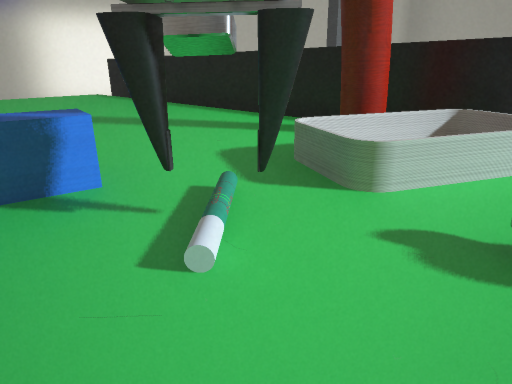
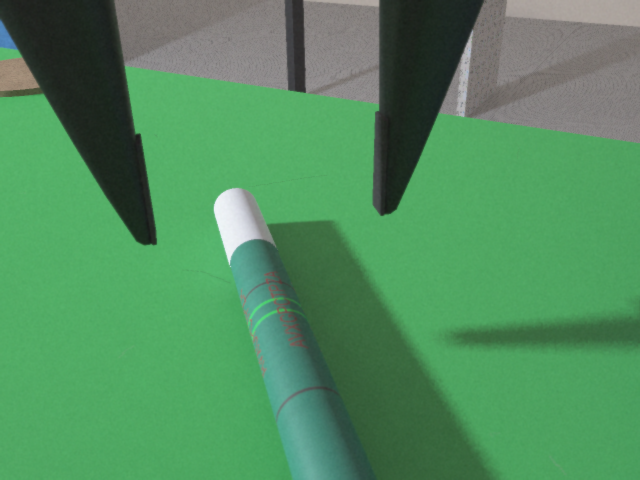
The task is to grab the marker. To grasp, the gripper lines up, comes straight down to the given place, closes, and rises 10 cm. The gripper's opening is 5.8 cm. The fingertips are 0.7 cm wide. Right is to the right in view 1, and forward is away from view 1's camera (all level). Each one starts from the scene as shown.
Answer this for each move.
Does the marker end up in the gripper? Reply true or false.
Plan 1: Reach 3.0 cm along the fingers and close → true
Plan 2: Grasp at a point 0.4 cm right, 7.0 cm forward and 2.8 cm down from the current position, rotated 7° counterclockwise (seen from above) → true
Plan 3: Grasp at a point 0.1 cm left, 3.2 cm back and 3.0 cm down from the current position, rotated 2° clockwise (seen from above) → true
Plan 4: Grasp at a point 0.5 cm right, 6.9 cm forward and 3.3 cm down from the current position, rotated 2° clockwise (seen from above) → true
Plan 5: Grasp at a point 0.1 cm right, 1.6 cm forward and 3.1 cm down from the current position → true
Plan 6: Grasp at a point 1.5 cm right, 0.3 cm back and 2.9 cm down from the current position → true
